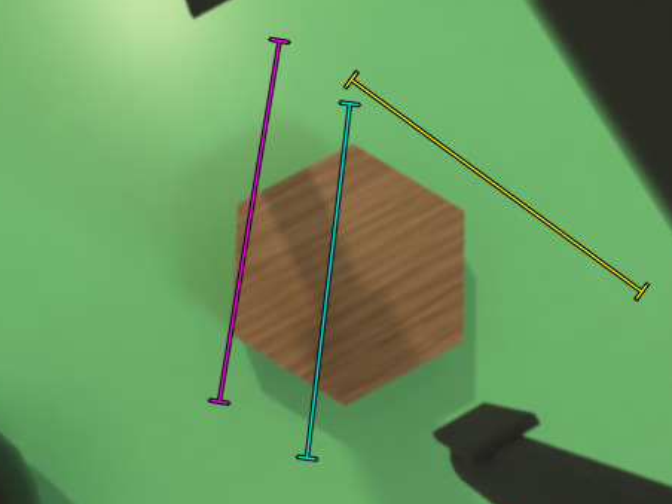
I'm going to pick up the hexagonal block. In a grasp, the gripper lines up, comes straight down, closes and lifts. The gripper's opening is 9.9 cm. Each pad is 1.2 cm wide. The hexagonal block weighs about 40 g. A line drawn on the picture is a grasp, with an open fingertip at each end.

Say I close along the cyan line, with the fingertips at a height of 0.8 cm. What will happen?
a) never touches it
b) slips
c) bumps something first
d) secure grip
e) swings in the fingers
d
